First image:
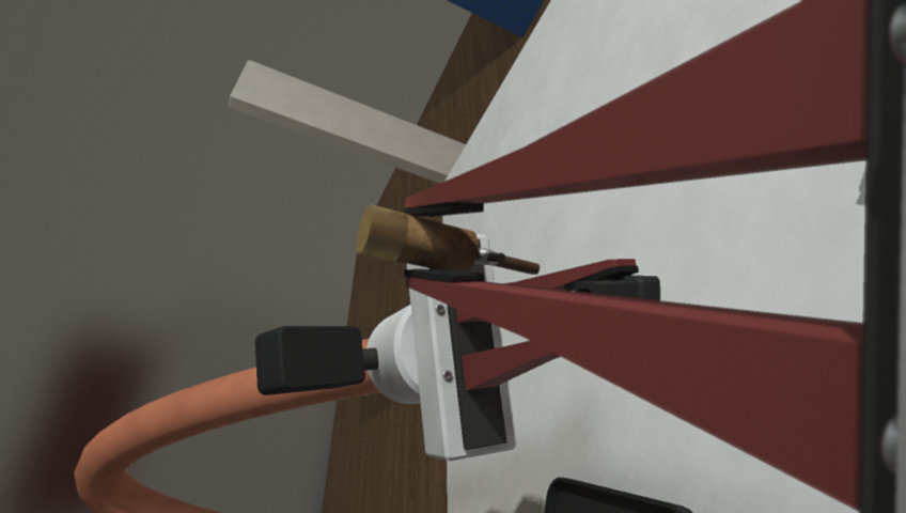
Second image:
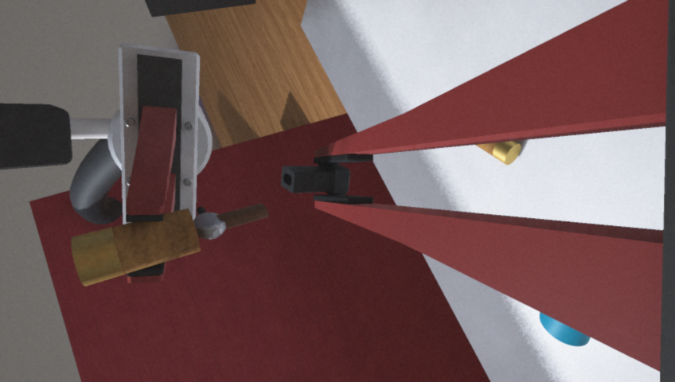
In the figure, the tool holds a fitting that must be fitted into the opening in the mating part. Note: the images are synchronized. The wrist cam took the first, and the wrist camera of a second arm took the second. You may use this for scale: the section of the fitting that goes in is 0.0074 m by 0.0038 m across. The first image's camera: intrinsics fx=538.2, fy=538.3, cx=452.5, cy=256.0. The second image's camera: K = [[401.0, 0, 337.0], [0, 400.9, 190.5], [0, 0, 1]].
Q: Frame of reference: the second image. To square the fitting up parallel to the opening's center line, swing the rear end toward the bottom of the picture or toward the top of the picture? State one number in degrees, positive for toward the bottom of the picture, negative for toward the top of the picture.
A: -12
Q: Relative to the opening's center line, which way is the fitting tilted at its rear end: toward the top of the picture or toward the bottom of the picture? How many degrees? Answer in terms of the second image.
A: 12° down
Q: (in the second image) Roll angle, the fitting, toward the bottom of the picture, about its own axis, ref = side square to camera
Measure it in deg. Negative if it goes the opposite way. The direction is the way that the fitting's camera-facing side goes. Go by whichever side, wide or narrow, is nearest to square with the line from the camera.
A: 25
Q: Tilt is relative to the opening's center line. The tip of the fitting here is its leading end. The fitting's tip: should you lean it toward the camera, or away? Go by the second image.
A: away
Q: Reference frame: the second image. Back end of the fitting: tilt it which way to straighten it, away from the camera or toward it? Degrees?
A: Toward the camera, 5°
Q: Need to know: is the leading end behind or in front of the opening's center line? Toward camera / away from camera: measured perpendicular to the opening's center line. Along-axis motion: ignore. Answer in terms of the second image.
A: in front
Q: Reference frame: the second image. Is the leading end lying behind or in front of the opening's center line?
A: in front
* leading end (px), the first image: (534, 269)
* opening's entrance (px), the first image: (584, 295)
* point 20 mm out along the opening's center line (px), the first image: (527, 297)
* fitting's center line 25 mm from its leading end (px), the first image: (463, 252)
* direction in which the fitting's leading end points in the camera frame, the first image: [0.91, 0.21, 0.35]
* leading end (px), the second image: (264, 209)
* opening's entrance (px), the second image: (287, 179)
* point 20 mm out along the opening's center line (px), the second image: (235, 180)
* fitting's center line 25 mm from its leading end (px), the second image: (190, 230)
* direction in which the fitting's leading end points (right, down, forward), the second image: [0.87, -0.24, 0.43]
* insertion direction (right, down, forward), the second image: [0.86, -0.03, 0.52]
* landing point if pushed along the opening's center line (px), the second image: (296, 208)
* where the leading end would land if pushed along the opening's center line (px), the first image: (567, 268)
